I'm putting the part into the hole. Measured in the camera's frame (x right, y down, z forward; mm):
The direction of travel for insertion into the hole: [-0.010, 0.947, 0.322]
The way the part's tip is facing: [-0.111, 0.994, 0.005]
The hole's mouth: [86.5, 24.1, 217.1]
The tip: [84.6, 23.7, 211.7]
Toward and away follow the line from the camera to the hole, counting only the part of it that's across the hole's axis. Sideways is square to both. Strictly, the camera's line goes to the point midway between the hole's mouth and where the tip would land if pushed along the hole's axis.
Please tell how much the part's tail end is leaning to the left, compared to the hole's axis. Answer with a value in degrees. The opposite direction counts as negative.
2
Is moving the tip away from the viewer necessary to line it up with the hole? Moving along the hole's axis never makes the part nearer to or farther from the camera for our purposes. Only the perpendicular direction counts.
yes
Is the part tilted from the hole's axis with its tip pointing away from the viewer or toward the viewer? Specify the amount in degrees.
toward, 19°
